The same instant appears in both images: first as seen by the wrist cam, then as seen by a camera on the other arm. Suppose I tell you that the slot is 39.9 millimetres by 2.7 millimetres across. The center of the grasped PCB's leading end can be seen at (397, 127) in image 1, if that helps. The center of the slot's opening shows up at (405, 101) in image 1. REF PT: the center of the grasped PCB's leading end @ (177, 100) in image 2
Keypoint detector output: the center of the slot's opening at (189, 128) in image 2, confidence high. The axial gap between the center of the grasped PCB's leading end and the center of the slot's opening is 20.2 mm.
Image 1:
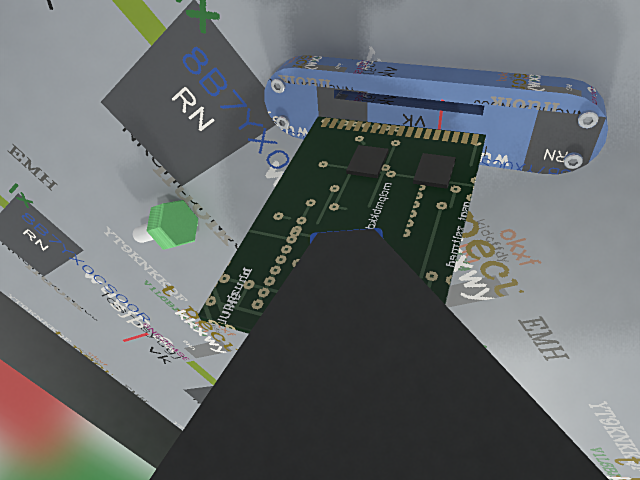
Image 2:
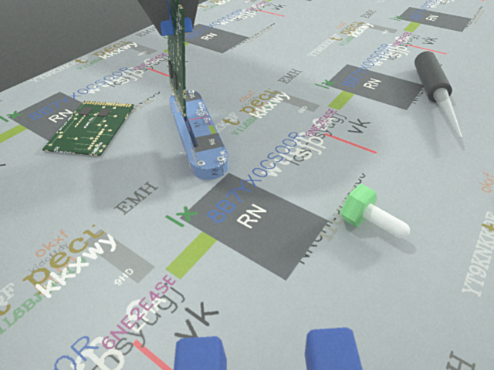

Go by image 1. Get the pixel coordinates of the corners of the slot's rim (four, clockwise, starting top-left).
(333, 89), (484, 105), (482, 115), (334, 98)
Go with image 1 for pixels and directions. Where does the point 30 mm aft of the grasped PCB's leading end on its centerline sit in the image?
(357, 221)
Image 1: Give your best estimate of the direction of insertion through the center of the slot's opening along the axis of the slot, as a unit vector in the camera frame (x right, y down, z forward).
[0.35, -0.66, 0.67]
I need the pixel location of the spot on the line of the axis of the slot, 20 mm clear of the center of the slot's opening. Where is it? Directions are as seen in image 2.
(185, 101)
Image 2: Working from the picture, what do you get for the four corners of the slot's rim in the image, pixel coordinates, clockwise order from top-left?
(181, 112), (185, 111), (198, 146), (194, 147)
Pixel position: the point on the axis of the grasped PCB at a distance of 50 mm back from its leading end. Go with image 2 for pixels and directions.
(174, 13)
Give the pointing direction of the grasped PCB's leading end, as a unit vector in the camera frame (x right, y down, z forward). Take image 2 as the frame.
[-0.10, 0.73, 0.68]
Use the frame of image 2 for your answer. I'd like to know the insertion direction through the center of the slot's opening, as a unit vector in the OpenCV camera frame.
[0.01, 0.71, 0.70]
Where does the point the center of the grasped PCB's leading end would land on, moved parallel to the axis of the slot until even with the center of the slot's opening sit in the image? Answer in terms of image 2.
(182, 127)
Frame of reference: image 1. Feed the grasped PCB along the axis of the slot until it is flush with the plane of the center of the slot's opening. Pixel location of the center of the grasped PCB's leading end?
(416, 87)
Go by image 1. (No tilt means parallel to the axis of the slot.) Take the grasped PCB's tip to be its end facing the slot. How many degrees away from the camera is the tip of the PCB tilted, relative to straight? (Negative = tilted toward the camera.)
-6°
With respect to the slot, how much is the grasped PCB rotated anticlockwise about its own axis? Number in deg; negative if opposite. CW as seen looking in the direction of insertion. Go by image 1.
2
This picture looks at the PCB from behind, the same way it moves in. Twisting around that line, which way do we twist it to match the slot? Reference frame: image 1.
Clockwise.
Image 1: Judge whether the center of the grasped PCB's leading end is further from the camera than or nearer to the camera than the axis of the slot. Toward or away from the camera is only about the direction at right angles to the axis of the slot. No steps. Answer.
nearer
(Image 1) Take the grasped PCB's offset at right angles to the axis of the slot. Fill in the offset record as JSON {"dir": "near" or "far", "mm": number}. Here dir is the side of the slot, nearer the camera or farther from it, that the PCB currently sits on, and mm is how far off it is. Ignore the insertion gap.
{"dir": "near", "mm": 4.8}
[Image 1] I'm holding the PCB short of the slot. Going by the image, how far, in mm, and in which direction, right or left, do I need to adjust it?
1.0 mm, left
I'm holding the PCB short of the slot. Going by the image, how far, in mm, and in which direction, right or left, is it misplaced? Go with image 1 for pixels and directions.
1.0 mm, right
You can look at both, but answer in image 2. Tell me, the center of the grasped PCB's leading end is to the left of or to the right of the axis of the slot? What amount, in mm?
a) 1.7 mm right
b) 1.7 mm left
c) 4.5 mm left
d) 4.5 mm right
c
